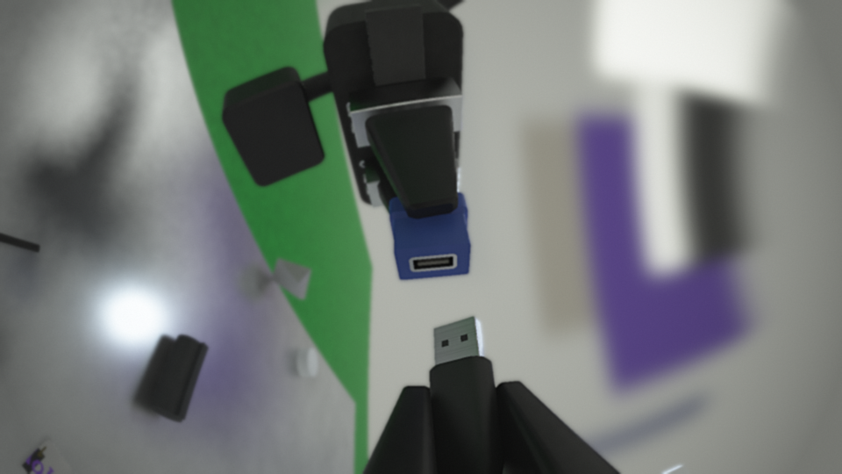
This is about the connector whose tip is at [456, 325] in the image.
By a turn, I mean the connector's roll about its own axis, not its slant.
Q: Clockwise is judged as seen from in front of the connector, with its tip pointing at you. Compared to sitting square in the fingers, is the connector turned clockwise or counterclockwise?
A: clockwise
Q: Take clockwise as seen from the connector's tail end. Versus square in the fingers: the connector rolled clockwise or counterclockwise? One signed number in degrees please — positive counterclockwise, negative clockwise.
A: 30
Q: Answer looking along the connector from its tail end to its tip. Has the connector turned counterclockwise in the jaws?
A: yes
